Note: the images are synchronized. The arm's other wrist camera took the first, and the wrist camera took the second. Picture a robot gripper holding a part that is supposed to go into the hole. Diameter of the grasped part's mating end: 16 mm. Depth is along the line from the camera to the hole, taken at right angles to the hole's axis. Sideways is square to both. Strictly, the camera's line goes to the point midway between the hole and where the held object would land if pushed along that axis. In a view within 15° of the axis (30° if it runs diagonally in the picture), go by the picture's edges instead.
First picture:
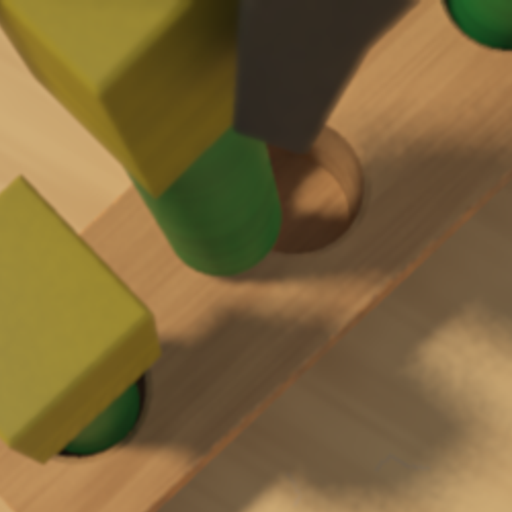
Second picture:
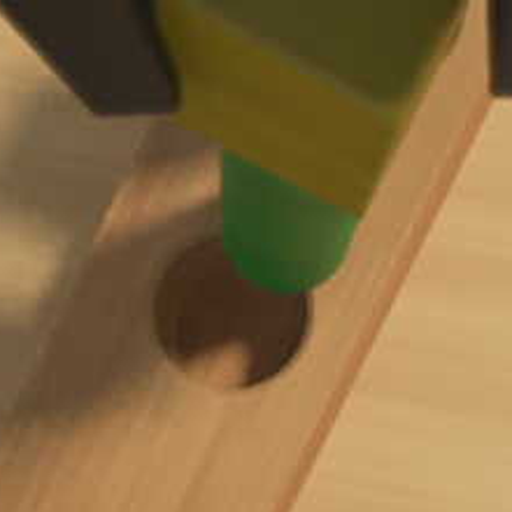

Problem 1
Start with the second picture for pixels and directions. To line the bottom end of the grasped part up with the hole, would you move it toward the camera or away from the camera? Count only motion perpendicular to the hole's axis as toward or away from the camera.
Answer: Toward
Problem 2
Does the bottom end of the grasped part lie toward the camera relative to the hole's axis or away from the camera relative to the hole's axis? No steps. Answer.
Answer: Away
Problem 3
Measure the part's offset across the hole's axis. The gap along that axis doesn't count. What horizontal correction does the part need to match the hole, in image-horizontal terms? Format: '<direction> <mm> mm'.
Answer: left 11.0 mm
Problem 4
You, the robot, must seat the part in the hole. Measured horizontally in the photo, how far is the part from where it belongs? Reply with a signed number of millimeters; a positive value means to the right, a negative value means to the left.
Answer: +11.0 mm
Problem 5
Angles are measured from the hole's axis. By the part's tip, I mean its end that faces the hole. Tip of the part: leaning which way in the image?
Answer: Left
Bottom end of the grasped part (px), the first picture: (223, 219)
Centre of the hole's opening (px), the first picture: (295, 183)
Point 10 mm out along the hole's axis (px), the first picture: (302, 157)
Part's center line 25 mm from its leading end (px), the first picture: (192, 146)
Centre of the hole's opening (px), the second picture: (229, 310)
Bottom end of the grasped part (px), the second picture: (285, 228)
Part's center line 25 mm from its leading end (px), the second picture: (299, 154)
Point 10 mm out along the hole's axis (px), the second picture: (215, 292)
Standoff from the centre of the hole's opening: 3.2 mm
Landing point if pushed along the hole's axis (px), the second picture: (288, 235)
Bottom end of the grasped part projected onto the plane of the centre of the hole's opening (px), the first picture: (222, 226)
